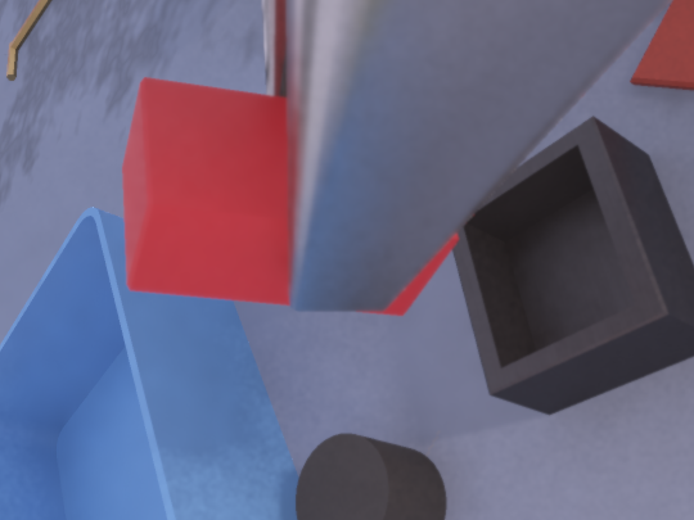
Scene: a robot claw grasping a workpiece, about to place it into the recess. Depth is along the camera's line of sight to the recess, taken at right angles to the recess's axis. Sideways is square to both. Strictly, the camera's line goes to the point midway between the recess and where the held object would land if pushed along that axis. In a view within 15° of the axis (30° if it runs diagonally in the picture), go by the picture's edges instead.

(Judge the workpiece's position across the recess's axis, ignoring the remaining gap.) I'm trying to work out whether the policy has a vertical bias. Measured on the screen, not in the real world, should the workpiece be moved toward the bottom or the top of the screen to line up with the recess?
Top
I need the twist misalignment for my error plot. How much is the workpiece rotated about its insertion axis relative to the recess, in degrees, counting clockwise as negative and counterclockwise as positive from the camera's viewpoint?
6°
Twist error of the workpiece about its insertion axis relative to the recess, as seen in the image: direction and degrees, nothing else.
counterclockwise 6°
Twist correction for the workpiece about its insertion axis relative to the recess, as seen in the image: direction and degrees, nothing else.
clockwise 6°
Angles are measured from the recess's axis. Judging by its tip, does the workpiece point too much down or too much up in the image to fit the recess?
up
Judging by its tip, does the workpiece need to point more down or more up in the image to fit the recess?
down
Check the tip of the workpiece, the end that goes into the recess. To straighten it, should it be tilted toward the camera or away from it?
Away from it
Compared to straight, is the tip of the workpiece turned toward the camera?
Yes
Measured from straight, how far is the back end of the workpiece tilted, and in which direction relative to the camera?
15°, away from the camera
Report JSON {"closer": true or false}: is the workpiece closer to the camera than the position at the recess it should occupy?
{"closer": true}
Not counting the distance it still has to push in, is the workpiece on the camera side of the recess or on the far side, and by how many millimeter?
On the camera side, 3.2 mm.
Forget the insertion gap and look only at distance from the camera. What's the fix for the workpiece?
Move it away from the camera.
